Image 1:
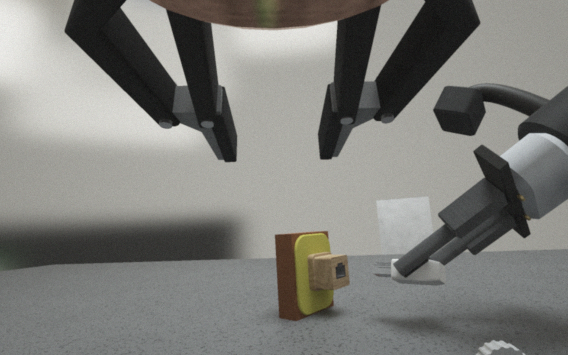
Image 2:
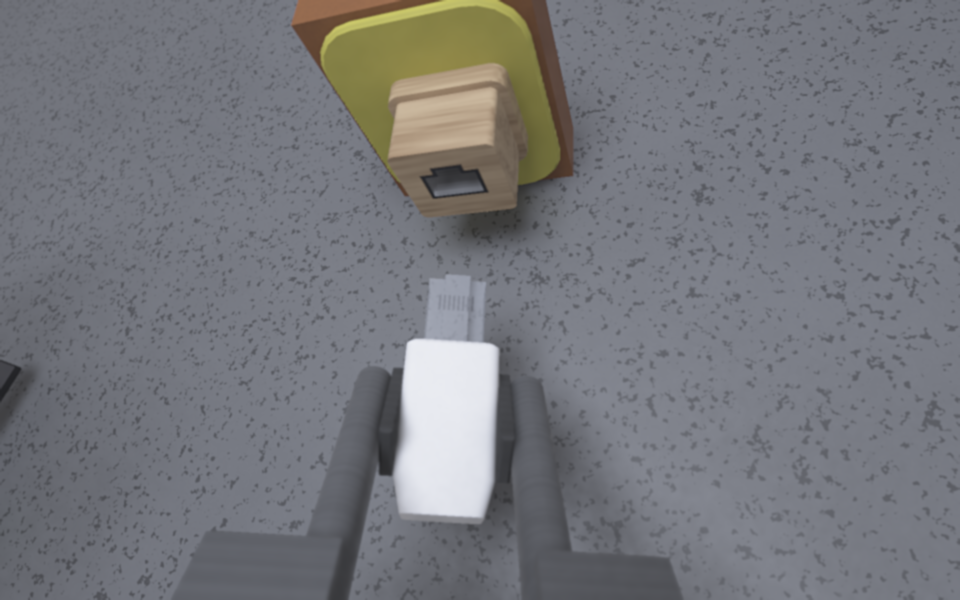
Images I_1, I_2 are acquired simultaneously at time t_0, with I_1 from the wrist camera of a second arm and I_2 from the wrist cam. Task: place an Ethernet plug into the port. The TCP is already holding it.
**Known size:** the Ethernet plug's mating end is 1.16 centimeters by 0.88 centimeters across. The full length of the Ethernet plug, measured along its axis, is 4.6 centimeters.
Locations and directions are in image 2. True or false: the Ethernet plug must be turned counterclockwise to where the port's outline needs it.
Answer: True
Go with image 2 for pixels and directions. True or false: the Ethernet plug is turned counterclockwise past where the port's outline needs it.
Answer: False
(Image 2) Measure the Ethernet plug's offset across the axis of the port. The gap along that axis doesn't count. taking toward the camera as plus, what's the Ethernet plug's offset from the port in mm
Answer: +2.8 mm
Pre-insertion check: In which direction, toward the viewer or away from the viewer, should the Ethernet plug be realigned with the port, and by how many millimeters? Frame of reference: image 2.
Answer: Away from the viewer, 2.8 mm
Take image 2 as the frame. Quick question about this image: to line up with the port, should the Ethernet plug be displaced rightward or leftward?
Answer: It should be displaced leftward.
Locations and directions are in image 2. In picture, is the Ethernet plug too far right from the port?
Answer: Yes
